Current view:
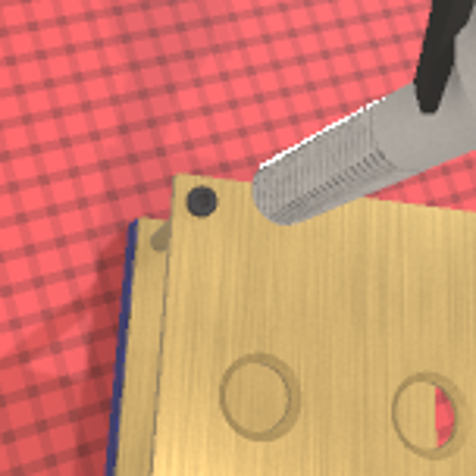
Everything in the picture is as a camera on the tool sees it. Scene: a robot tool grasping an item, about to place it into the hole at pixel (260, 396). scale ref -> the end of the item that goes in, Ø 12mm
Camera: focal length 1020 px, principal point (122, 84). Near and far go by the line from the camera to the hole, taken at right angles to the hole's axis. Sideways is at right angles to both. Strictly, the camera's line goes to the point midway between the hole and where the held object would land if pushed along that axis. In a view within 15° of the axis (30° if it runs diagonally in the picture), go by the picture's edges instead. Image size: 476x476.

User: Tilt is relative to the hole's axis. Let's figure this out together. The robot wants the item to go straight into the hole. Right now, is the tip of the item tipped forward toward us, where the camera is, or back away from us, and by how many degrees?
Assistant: Forward toward us, 10 degrees.
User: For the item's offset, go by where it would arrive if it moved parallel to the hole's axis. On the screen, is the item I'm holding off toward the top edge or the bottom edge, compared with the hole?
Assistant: top
